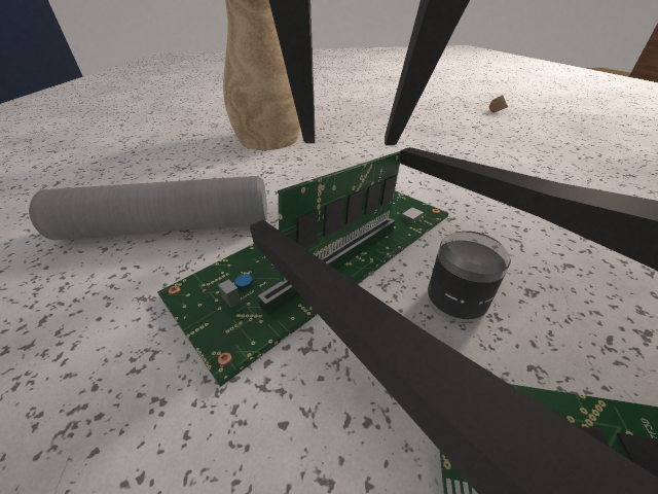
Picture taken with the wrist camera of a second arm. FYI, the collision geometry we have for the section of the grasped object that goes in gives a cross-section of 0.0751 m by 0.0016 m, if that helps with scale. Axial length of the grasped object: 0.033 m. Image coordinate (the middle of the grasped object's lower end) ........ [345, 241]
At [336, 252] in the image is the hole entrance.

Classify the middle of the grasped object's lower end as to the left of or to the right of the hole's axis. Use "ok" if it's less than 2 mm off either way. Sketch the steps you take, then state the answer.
Bottom at [345, 241], hole at [336, 252]
Gap along the axis ≈ 7.3 mm
Pushed straight in, it lands at [345, 255]
Its miss has a component of 9.1 px to the right
Scale that way ≈ 2.25 px/mm
Offset = 9.1 / 2.25 = 4.0 mm
=> Right
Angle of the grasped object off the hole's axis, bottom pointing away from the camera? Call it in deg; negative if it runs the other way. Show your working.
If it were straight, the grasped object would be seen about 52° from end-on
It's seen about 60° from end-on
Its rear end leans 60 - 52 = 8° further from the camera, so its bottom points nearer to the camera
=> -8
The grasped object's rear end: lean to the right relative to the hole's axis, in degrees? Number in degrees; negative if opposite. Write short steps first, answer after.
Bottom at [345, 241]
30 mm back along its center line: [353, 173]
If it were straight, that would be at [347, 176]
The difference has a component of 5.8 px to the right
At about 2.7 px/mm, that's 5.8 / 2.7 = 2.1 mm
Its rear end leans asin(2.1 / 30) = 4° that way, so its bottom points to the left
=> 4
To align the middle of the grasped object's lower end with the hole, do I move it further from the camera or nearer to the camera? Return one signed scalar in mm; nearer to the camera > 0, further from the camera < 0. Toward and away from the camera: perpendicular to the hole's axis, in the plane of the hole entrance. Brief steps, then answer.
Bottom at [345, 241], hole at [336, 252]
Gap along the axis ≈ 7.3 mm
Pushed straight in, it lands at [345, 255]
Its miss has a component of 2.0 px nearer to the camera
Scale that way ≈ 1.45 px/mm
Offset = 2.0 / 1.45 = 1.4 mm
=> -1.4
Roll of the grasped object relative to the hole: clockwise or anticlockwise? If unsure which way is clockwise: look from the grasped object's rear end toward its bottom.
Anticlockwise
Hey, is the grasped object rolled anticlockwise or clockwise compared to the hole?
Anticlockwise
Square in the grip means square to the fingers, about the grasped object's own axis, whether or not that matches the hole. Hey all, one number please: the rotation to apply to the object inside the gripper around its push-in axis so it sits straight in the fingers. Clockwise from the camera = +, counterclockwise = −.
8°
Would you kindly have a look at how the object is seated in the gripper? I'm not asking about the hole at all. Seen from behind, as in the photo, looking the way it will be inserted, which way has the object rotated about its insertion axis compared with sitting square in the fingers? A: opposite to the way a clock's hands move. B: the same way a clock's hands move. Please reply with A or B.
A
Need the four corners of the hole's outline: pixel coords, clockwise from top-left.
[266, 294], [385, 220], [388, 221], [269, 296]
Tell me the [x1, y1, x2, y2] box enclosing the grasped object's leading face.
[283, 216, 388, 280]
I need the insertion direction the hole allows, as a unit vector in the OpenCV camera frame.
[0.01, 0.79, 0.62]
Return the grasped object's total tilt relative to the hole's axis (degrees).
9
